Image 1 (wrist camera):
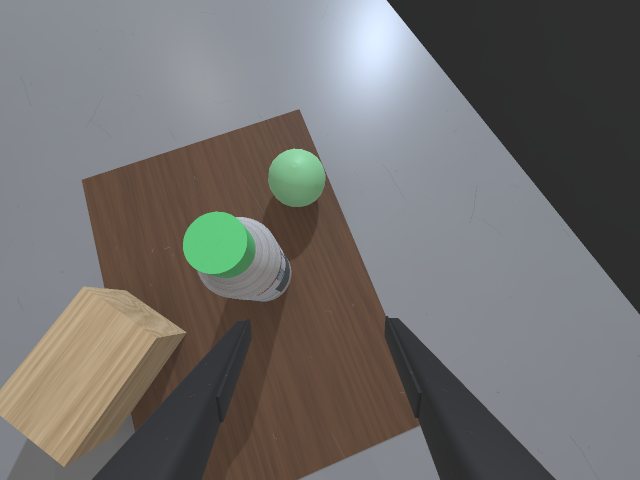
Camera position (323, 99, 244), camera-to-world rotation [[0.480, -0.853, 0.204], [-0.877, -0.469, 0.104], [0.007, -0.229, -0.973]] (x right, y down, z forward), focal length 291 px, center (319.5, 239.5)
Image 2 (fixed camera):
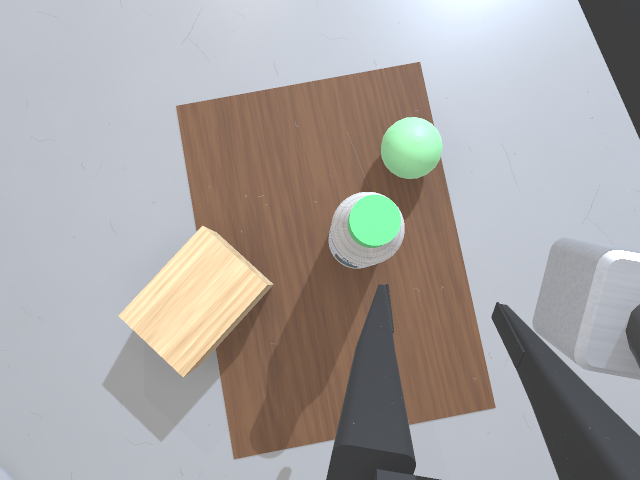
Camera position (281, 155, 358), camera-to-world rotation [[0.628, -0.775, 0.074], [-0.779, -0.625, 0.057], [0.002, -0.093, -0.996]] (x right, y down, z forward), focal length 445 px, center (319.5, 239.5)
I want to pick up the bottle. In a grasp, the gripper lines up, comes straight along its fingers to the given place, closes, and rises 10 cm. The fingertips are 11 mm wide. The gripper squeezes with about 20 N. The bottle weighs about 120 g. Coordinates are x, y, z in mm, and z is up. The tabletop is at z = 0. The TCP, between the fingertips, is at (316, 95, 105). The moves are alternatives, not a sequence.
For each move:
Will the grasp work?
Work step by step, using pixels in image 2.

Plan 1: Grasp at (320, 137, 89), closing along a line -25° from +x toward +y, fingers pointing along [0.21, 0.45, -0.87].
Open fingertips: (336, 272) and (425, 228)
Their height above the table: 89 mm
Way in: clear.
The fingers overlap it by 7 mm from their tips.
They meet a corner or a slope.
That's too steep for friction to hold.
Answer: No

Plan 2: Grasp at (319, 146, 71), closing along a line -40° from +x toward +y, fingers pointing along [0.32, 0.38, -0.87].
Open fingertips: (320, 254) and (412, 236)
Their height above the table: 71 mm
Way in: clear.
The fingers overlap it by 23 mm from their tips.
Width at the pads: 43 mm
Once gripped, the pads press on it about 15° from head-on.
Weight: about 120 g
Center of mass: (363, 233)
The pads can hold that.
Answer: Yes

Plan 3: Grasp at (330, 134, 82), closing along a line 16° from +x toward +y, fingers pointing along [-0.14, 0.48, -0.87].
Open fingertips: (376, 287) and (412, 197)
Their height above the table: 82 mm
Way in: clear.
The fingers overlap it by 8 mm from their tips.
They meet a corner or a slope.
That's too steep for friction to hold.
Answer: No
